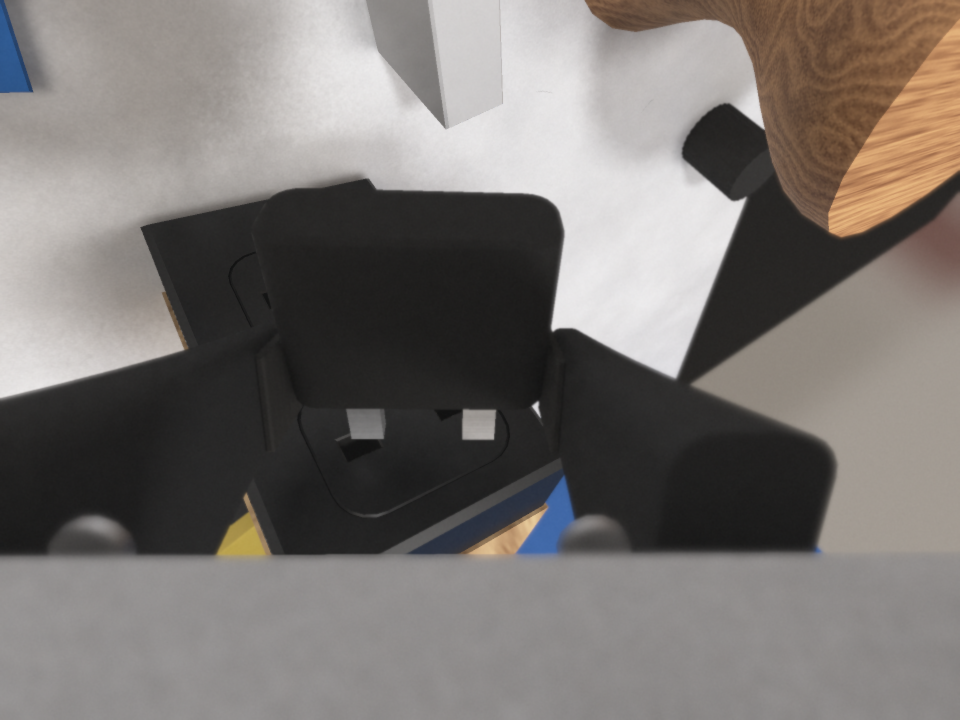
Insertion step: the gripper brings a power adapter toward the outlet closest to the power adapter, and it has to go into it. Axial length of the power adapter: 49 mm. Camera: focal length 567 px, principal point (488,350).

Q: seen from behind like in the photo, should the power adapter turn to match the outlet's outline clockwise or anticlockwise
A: anticlockwise

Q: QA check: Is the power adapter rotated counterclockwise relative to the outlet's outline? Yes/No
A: No

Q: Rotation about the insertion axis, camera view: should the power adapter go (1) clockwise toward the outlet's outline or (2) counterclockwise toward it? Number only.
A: 2

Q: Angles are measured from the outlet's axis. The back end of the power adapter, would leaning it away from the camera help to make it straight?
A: No

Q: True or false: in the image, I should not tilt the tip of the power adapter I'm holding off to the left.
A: False

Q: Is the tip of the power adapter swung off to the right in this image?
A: Yes.

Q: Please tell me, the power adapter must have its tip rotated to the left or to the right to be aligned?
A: To the left.

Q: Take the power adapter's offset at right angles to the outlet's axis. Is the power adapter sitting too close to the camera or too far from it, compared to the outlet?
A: Too close

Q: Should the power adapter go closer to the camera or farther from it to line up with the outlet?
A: Farther

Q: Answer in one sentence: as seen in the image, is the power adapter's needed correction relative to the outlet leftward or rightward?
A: Its needed correction is leftward.

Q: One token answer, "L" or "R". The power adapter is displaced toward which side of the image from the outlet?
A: R

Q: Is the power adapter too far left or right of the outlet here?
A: right
